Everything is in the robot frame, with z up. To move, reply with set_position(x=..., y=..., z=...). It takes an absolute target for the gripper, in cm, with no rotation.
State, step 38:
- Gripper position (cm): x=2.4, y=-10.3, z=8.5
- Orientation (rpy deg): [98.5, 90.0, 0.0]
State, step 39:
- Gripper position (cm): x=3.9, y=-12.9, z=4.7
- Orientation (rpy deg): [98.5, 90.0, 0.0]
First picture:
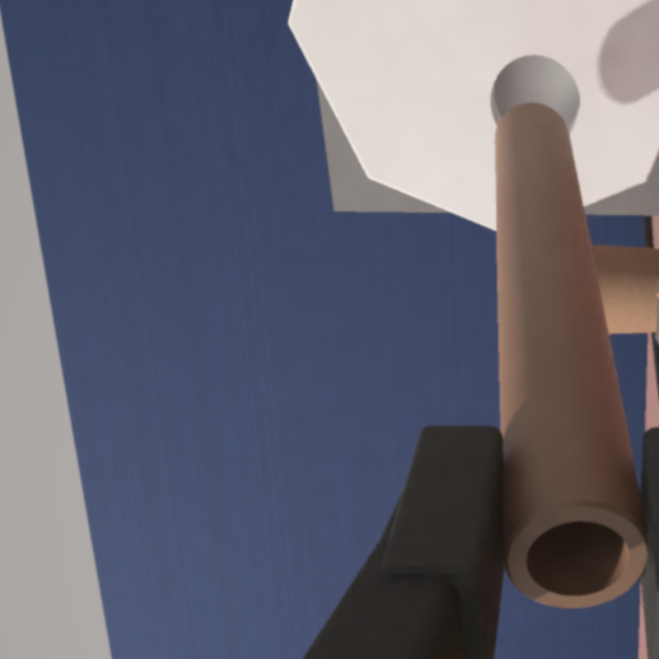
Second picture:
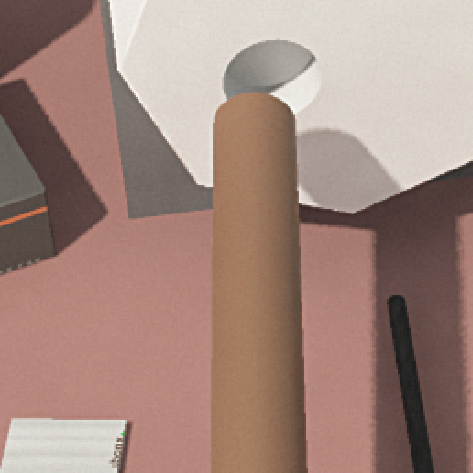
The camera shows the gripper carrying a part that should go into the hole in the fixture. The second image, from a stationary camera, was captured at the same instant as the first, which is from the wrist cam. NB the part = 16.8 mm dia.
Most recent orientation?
[98.5, 90.0, 0.0]
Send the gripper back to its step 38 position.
set_position(x=2.4, y=-10.3, z=8.5)
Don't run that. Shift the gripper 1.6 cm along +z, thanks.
set_position(x=3.9, y=-12.9, z=6.3)
